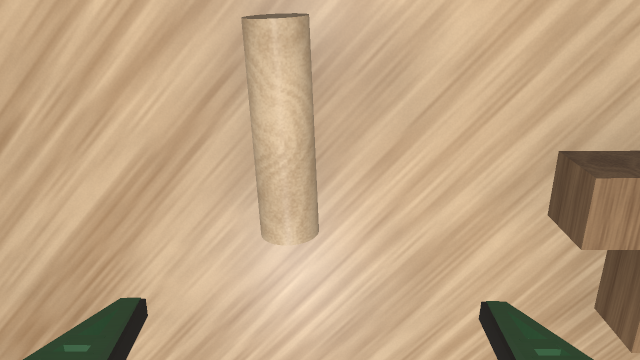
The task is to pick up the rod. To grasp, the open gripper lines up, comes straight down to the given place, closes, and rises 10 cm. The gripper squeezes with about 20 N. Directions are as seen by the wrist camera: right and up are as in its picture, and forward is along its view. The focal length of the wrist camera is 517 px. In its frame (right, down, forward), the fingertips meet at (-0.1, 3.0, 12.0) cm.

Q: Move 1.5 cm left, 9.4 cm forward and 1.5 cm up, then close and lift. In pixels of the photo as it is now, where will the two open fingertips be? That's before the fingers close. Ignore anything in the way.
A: (186, 214) and (372, 216)

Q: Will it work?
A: Yes.

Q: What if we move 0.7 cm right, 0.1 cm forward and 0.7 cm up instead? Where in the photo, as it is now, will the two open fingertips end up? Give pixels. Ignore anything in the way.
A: (177, 276) and (508, 279)

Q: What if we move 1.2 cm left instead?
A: (94, 306) and (426, 309)

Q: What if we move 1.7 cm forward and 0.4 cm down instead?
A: (168, 307) and (459, 309)

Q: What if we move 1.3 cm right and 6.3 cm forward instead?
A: (244, 263) and (462, 265)

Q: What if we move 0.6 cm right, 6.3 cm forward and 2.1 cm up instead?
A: (223, 203) and (441, 205)

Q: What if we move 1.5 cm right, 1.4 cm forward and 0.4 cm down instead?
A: (223, 307) and (521, 310)
